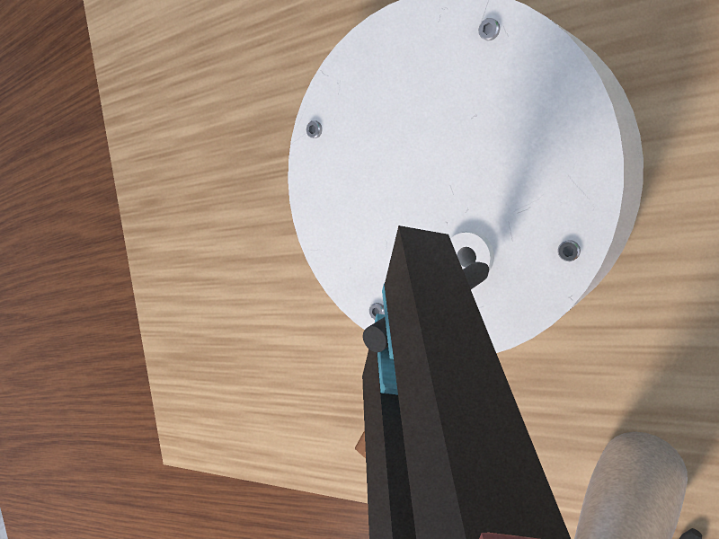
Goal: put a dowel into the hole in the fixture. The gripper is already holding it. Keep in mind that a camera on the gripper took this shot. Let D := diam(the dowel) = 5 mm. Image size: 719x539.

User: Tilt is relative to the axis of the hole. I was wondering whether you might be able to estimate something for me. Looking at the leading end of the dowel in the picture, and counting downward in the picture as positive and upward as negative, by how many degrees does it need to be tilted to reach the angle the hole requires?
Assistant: +5°

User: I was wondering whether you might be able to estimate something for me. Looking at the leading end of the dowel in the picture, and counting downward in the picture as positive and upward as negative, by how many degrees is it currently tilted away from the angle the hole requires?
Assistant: -5°

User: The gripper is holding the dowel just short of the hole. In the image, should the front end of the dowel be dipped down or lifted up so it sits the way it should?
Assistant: down

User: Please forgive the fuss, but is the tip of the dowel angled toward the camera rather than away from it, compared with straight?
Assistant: Yes

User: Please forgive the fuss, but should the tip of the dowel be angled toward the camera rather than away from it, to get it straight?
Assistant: No

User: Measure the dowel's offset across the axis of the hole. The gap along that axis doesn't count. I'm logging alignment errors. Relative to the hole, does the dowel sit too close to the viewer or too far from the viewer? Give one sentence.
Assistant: It sits too close to the viewer.

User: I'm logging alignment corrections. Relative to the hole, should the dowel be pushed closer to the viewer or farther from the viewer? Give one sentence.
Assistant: It should be pushed farther from the viewer.

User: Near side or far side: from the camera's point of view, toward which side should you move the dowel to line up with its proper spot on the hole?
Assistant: Far side

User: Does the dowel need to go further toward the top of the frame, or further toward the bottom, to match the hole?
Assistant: Further toward the top

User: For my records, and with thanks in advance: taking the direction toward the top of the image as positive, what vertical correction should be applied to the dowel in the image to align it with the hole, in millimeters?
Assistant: +4.2 mm
